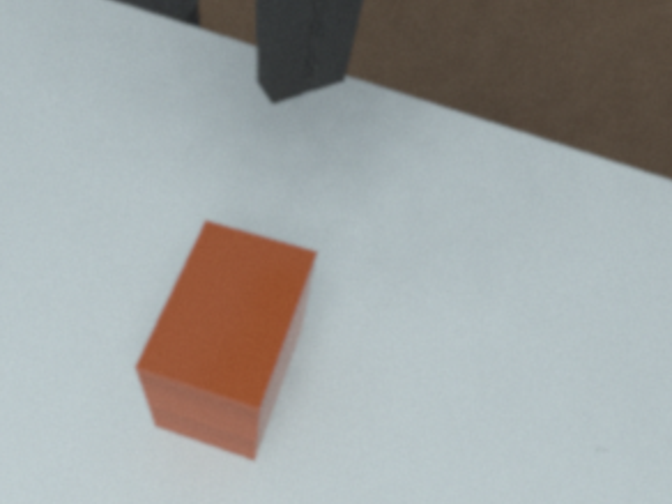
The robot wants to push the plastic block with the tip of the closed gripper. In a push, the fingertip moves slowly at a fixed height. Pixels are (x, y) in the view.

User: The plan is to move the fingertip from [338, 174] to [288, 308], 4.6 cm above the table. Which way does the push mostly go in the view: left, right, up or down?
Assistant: down

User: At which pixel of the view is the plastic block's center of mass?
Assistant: [231, 344]

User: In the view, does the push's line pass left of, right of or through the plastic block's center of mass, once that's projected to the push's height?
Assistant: Right of it

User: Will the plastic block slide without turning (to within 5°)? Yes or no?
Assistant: No
